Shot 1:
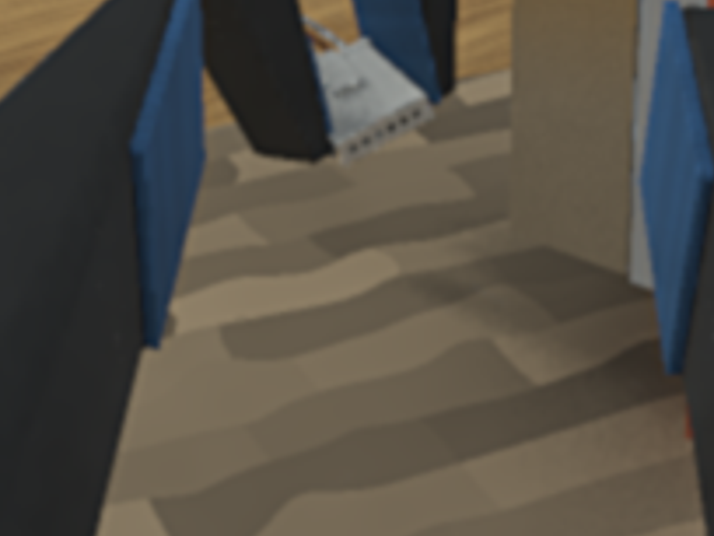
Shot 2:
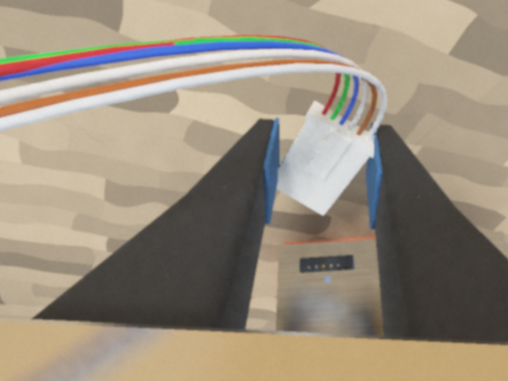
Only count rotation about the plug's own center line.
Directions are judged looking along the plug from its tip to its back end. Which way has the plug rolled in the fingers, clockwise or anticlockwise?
Anticlockwise
